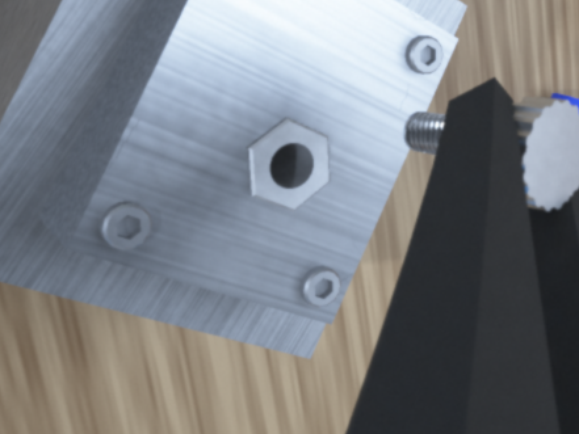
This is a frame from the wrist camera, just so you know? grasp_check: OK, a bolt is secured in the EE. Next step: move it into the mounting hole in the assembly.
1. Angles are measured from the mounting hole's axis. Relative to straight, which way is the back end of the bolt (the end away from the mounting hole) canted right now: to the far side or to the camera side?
Far side

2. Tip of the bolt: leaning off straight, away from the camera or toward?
Toward

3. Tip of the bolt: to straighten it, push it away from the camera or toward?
Away

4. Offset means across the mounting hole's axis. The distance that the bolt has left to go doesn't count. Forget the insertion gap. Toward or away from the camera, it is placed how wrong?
Too far away from the camera

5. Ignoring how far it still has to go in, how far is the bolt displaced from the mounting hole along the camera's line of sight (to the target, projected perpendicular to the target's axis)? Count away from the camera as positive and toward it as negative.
+7.1 mm

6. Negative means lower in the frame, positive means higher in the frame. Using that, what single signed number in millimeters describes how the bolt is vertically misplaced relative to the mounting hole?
+11.5 mm

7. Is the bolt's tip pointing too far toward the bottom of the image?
Yes

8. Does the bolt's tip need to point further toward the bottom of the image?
No
